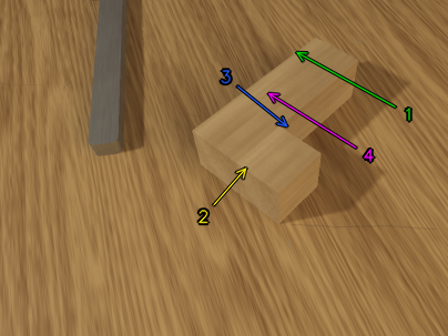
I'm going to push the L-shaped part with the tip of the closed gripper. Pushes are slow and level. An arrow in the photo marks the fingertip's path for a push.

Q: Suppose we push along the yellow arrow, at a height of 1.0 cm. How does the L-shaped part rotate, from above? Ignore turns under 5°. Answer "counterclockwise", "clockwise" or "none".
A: none
